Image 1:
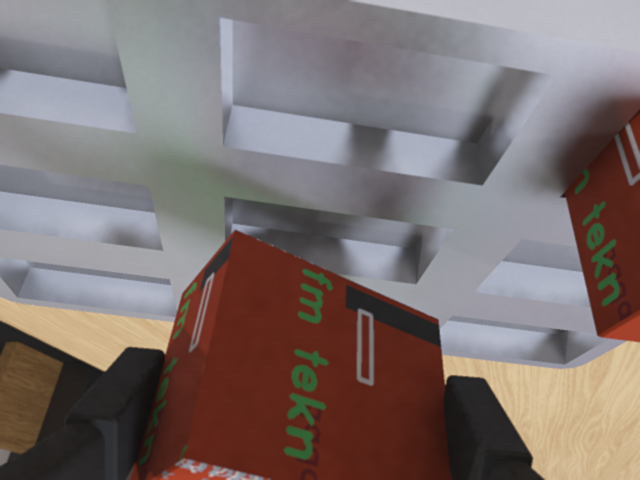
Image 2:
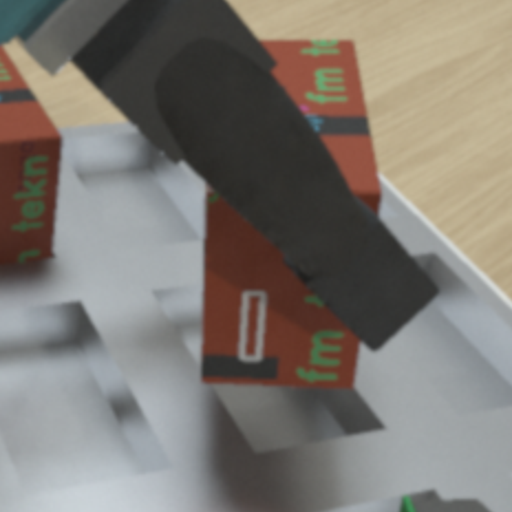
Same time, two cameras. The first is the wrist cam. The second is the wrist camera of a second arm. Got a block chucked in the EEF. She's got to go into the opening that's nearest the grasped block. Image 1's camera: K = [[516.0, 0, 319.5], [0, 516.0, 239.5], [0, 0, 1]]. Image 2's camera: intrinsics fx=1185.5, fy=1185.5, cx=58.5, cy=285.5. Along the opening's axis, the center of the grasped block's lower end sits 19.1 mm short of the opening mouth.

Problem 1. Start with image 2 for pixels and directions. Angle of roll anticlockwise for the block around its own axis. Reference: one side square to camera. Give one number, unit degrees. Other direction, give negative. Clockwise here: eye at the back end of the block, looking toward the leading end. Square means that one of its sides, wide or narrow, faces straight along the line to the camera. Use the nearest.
5
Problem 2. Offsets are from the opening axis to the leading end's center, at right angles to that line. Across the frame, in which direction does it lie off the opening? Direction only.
left
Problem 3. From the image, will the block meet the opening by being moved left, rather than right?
No
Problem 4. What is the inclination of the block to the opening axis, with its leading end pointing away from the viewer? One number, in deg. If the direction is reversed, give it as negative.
5
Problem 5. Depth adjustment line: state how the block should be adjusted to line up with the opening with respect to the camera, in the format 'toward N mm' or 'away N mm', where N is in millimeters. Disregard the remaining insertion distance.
away 5.2 mm
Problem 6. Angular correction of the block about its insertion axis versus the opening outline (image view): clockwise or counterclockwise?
counterclockwise
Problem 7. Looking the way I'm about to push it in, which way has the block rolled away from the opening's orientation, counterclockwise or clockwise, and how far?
Clockwise, 24°.
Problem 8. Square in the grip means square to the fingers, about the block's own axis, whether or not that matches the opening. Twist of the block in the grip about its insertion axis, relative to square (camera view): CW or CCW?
CW
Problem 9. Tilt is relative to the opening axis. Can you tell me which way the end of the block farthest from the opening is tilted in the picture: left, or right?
Left
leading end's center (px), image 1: x=311, y=304
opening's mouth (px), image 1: x=330, y=245
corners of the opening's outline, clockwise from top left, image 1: x=224, y=196, x=453, y=229, x=416, y=284, x=225, y=259
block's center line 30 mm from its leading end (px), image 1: x=300, y=433
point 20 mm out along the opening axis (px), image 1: x=325, y=316
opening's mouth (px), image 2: x=261, y=355
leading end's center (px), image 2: x=271, y=297
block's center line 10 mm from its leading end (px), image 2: x=275, y=258
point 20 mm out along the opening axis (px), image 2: x=278, y=280
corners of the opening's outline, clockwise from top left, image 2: x=151, y=290, x=266, y=275, x=387, y=429, x=255, y=453
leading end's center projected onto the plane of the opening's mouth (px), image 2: x=255, y=369
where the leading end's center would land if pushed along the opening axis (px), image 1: x=317, y=236
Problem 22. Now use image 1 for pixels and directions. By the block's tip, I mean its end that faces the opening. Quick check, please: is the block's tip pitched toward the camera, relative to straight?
No
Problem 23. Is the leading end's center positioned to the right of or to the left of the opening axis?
left
